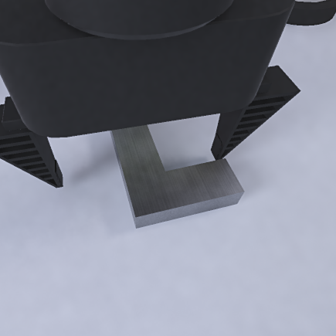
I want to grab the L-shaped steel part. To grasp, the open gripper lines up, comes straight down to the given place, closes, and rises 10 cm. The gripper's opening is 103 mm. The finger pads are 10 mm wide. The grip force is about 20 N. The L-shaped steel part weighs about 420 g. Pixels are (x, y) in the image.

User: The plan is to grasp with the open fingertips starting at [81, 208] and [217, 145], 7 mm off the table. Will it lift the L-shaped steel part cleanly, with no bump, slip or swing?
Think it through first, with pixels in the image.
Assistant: Way in: clear.
The fingers overlap it by 9 mm from their tips.
Width at the pads: 27 mm
Once gripped, the pads press on it about 10° from head-on.
Weight: about 420 g
Center of mass: [154, 164], 13 mm horizontally from the middle of where it's gripped
The pads can hold that.
Answer: Yes.
